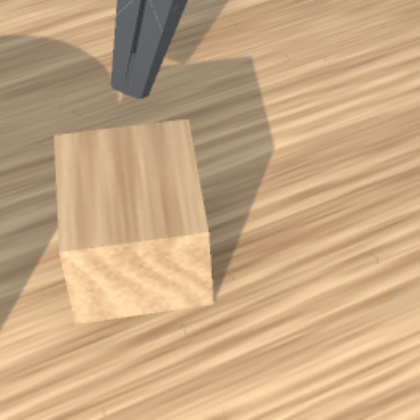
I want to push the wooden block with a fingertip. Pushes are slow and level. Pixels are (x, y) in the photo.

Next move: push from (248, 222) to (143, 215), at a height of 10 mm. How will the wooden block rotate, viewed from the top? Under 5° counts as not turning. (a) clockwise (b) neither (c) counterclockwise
c
